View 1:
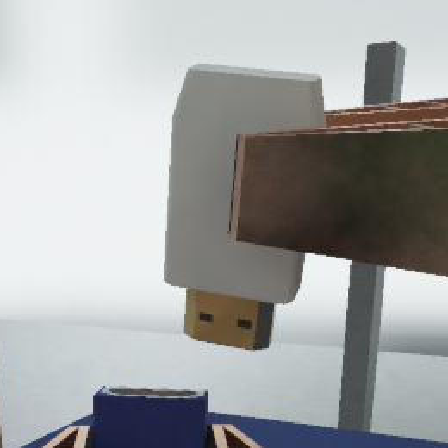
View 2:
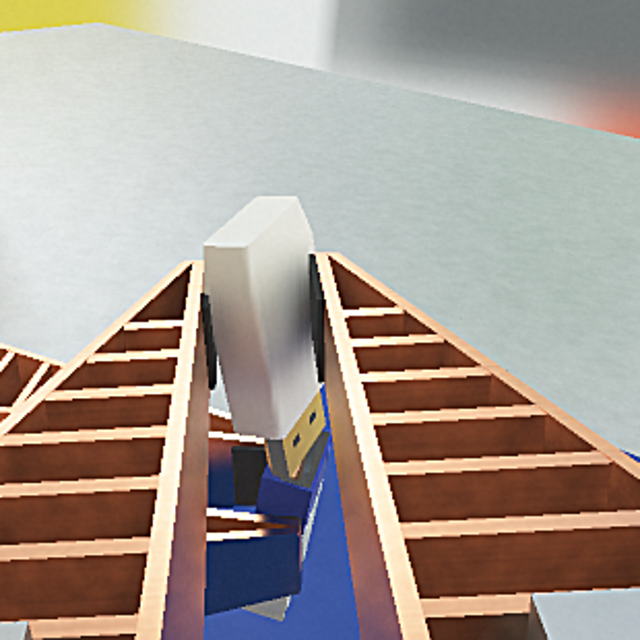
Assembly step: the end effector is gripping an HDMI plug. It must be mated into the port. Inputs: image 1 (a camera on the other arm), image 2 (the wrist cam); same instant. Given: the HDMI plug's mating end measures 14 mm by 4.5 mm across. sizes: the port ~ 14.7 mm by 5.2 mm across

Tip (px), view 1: [225, 340]
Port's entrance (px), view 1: [152, 392]
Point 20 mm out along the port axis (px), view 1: [154, 267]
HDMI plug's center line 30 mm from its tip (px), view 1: [247, 140]
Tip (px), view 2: [295, 449]
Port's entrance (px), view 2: [299, 453]
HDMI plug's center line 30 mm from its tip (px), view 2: [262, 275]
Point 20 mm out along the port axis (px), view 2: [321, 353]
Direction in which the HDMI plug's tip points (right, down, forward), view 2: [0.17, 0.87, 0.46]
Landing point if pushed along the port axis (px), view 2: [285, 494]
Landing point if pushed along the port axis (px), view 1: [223, 395]
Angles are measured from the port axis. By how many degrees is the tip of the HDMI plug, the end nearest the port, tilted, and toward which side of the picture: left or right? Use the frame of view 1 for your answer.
2.4° to the left
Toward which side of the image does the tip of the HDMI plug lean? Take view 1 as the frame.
Left
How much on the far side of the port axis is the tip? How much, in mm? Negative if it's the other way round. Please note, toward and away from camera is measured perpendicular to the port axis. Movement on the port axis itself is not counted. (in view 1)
0
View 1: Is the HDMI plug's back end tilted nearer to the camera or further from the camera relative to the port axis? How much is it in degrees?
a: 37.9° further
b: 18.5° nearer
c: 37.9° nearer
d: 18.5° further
b
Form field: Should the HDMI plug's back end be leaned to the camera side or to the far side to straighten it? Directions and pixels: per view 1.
The back end should be leaned 18.5° to the far side.
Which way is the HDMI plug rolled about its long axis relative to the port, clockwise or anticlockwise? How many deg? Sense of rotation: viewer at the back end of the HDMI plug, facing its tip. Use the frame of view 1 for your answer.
Clockwise, 10.7°
